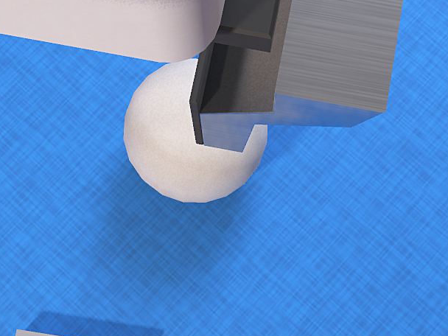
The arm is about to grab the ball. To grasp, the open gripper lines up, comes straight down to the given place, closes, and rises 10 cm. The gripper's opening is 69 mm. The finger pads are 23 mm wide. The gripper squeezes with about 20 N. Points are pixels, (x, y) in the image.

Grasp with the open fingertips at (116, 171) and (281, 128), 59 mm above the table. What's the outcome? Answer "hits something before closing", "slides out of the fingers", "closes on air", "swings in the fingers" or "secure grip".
slides out of the fingers
